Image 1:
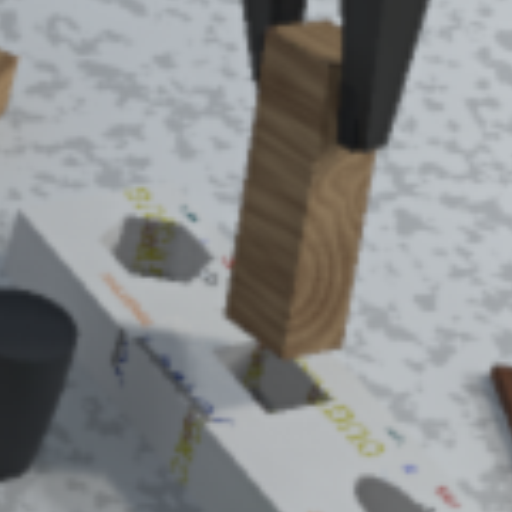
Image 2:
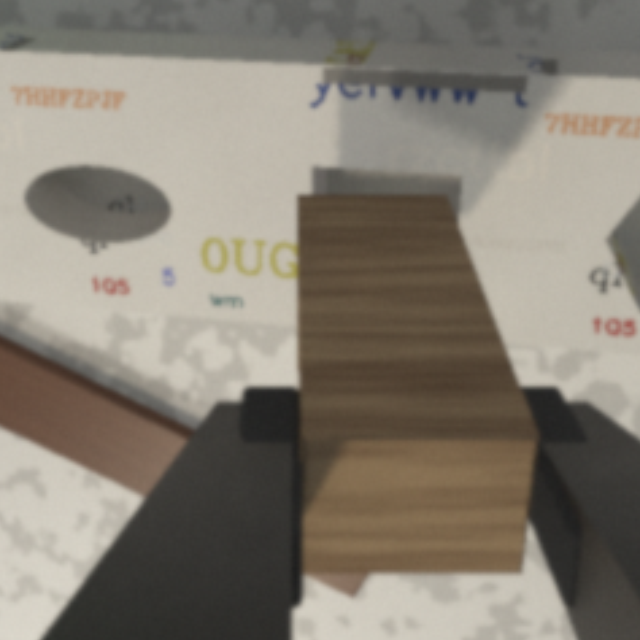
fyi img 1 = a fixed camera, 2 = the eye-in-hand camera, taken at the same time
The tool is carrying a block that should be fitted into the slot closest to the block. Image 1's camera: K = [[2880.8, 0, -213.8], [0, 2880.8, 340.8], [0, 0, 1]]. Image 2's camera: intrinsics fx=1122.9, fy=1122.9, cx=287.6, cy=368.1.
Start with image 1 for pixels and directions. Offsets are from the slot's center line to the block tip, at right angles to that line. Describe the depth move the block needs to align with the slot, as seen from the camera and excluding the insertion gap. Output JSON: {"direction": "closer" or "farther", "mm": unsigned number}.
{"direction": "farther", "mm": 1.3}
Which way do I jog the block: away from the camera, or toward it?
away
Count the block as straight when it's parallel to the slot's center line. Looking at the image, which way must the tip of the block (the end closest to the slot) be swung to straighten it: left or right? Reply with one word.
left
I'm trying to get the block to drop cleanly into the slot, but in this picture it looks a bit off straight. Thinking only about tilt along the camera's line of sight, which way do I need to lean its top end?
Toward the camera
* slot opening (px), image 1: [270, 374]
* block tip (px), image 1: [282, 333]
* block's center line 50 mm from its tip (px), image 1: [320, 99]
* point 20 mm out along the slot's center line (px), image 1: [296, 295]
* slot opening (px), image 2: [384, 224]
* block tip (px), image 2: [369, 245]
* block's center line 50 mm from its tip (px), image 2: [403, 438]
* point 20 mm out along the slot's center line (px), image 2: [365, 278]
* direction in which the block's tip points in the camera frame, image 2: [0.00, -0.46, 0.89]
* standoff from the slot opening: 11.3 mm
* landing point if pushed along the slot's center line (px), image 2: [380, 216]
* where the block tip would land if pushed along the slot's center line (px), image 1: [267, 377]
